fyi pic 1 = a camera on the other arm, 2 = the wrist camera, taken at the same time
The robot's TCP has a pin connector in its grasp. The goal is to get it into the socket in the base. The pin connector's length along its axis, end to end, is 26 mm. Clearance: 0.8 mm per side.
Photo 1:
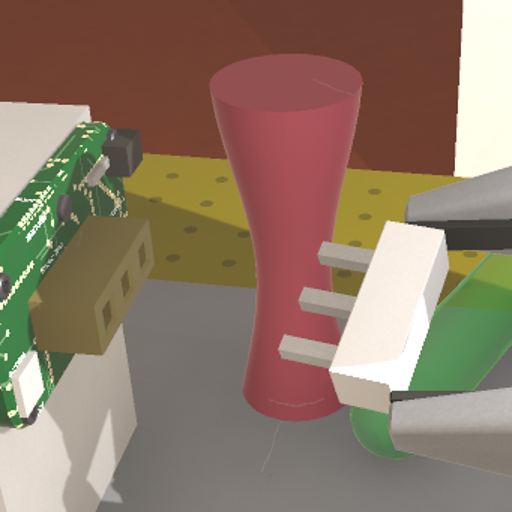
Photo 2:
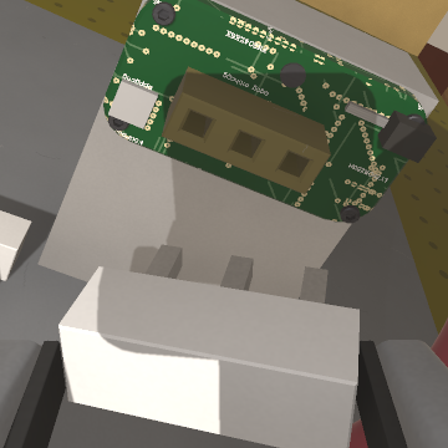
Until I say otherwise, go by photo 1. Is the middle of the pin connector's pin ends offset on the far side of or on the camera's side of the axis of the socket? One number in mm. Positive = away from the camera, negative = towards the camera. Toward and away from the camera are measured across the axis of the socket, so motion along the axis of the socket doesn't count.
-0.4
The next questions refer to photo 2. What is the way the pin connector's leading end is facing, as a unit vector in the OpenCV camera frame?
[0.23, -0.37, 0.90]
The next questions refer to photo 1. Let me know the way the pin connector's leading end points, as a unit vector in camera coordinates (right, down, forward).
[-0.93, -0.19, 0.32]
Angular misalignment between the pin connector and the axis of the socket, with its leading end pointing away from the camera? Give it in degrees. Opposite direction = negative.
10
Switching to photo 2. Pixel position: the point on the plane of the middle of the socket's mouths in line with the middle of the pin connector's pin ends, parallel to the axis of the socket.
(244, 145)
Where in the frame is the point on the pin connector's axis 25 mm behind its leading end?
(201, 388)
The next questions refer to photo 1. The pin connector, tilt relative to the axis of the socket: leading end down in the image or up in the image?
Up
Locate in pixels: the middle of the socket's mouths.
(127, 284)
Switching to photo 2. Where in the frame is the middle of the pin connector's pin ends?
(242, 265)
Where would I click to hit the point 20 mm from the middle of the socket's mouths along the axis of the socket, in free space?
(245, 200)
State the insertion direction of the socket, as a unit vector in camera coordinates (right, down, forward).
[0.04, -0.46, 0.89]
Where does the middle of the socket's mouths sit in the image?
(246, 146)
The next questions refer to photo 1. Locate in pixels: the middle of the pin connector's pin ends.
(302, 298)
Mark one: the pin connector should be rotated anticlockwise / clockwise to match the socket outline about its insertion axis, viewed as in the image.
clockwise
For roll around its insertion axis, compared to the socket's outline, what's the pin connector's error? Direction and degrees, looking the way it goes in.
Counterclockwise 25°
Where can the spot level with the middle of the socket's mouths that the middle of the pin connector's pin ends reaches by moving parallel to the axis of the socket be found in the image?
(127, 285)
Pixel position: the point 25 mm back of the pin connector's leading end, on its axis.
(417, 321)
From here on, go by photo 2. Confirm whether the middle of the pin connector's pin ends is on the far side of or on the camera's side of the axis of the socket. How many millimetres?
Camera's side, 0.2 mm
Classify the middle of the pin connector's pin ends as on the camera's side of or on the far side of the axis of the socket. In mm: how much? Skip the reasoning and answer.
Camera's side, 0.2 mm
